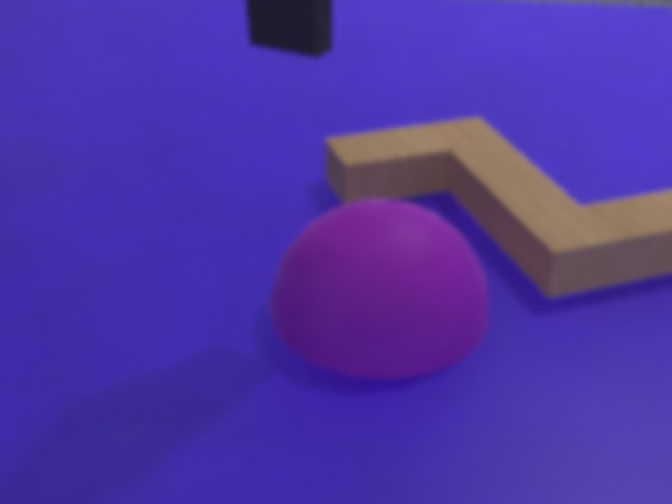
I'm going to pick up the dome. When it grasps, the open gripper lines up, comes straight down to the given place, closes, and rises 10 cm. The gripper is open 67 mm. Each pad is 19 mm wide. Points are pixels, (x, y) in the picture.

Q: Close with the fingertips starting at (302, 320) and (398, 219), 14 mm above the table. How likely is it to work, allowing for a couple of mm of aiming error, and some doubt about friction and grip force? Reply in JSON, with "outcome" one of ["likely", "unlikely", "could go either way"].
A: {"outcome": "could go either way"}
